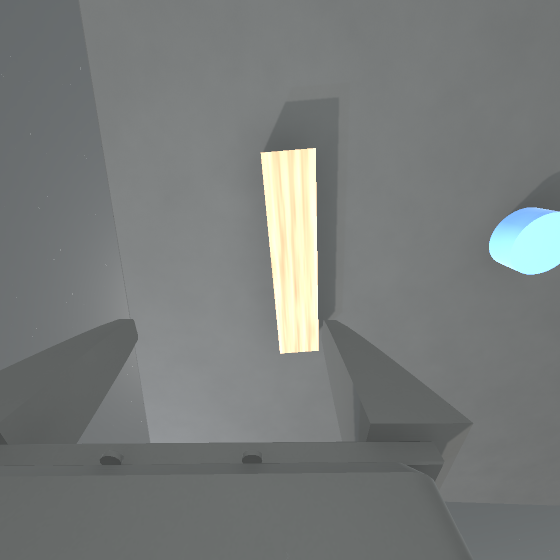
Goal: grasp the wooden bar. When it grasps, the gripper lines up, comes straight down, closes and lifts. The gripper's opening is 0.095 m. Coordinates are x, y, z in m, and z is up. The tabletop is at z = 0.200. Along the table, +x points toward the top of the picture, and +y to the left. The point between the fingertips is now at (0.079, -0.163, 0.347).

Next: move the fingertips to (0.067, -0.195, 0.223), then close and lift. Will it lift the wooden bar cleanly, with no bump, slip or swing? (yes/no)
yes

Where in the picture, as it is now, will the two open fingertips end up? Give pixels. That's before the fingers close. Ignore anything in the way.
(235, 263) and (332, 264)

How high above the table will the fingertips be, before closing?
0.023 m

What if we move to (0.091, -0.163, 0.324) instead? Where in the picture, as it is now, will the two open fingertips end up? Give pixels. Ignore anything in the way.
(150, 286) and (317, 287)

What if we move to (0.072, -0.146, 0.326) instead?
(127, 316) and (286, 317)

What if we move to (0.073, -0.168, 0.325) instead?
(165, 314) and (324, 315)

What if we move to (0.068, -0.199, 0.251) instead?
(234, 272) and (342, 273)

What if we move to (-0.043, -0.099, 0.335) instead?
(95, 454) and (223, 453)

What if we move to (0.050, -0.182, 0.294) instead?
(206, 317) and (332, 318)
